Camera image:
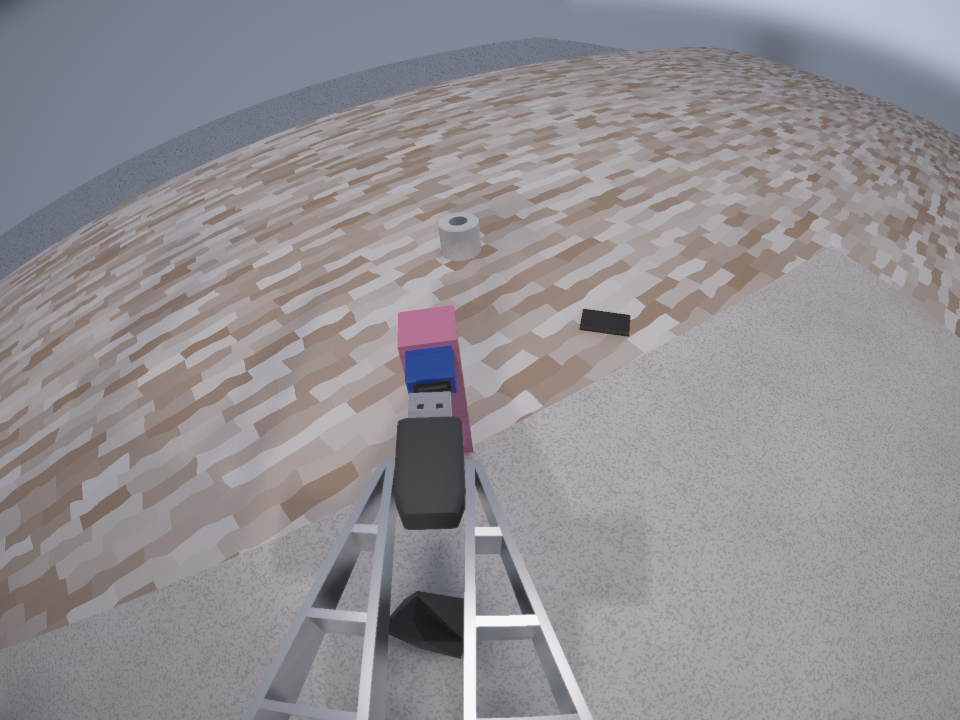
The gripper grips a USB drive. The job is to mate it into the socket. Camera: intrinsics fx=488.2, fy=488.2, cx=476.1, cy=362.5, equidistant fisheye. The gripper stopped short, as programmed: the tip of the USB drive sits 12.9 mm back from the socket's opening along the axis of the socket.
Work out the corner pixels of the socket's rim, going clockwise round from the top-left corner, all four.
(411, 385), (450, 380), (451, 390), (414, 395)
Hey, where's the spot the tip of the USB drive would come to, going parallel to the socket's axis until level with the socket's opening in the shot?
(428, 365)
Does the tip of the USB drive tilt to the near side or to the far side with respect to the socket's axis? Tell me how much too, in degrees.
2.7° to the far side
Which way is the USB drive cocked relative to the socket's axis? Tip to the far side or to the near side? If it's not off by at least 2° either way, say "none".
Far side
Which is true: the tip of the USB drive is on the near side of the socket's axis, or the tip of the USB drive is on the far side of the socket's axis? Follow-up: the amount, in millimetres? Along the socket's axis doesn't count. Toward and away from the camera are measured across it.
10 mm to the near side
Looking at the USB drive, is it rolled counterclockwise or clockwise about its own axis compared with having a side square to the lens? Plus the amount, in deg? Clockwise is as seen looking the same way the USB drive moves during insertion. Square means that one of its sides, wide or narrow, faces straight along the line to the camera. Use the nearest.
4.1° counterclockwise
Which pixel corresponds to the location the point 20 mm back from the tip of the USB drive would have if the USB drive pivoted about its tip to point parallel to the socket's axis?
(433, 454)
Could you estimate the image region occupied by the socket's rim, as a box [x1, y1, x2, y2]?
[411, 380, 451, 395]
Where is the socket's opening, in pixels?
(431, 387)
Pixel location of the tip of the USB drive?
(430, 397)
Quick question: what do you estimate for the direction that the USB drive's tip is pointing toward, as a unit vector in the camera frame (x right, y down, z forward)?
[-0.06, -0.66, 0.75]
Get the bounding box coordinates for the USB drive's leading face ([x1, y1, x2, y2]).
[408, 390, 451, 403]
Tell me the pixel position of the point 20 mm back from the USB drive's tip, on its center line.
(430, 452)
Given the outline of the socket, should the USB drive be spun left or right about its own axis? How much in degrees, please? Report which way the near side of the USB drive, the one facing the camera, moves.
4.6° left
